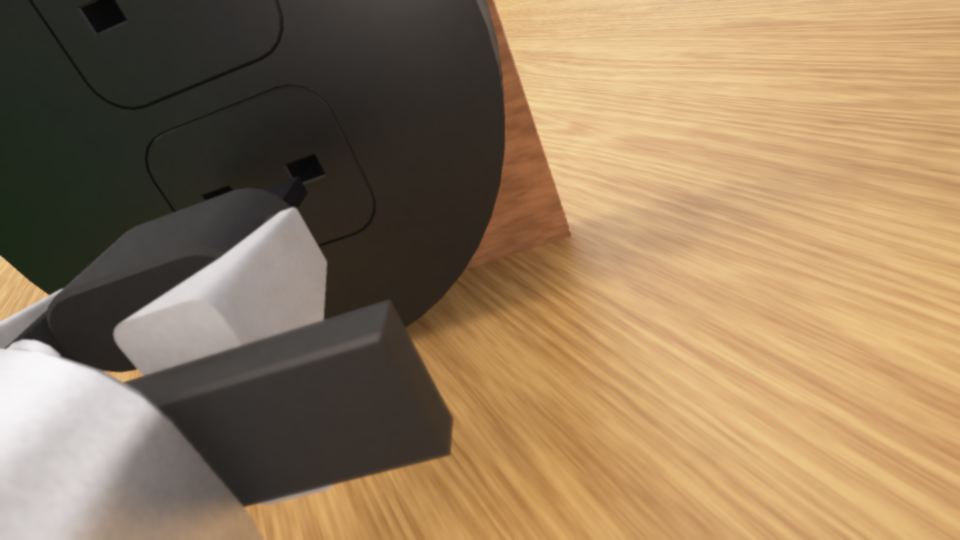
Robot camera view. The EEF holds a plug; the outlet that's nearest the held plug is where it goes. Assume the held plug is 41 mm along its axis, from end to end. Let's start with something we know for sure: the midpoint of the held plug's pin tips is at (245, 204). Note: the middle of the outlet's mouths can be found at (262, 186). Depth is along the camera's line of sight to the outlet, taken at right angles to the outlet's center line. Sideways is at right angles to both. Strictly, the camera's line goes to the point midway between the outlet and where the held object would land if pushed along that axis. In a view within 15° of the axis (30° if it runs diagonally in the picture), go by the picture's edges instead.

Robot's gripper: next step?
It's lined up and straight, so slide it straight in.
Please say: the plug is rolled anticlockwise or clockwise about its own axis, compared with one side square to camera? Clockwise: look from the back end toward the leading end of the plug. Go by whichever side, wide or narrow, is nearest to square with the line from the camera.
clockwise
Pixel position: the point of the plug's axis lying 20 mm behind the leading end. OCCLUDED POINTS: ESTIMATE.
(207, 250)
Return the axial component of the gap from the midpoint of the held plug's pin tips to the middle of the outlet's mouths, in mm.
11.2
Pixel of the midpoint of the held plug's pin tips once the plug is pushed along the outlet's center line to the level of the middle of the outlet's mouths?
(262, 183)
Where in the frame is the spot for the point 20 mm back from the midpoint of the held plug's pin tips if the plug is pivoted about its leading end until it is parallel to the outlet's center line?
(207, 250)
